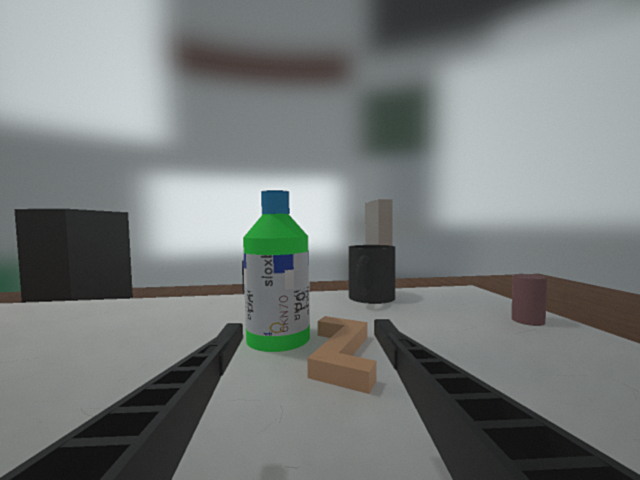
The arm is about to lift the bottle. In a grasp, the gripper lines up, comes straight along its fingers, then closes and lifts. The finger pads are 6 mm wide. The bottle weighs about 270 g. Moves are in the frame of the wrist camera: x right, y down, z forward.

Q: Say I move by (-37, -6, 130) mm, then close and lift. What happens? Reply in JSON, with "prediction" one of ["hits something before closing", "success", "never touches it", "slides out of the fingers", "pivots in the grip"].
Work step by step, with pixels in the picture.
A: Open fingertips: (240, 283) and (311, 282)
Their height above the table: 59 mm
Way in: clear.
The fingers overlap it by 24 mm from their tips.
Width at the pads: 61 mm
Once gripped, the pads press on it about 15° from head-on.
Weight: about 270 g
Center of mass: (277, 279)
The pads can hold that.
Answer: {"prediction": "success"}

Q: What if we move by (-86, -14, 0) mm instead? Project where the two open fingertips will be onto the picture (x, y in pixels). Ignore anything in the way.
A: (82, 303) and (215, 300)

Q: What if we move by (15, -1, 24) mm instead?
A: (277, 317) and (389, 314)
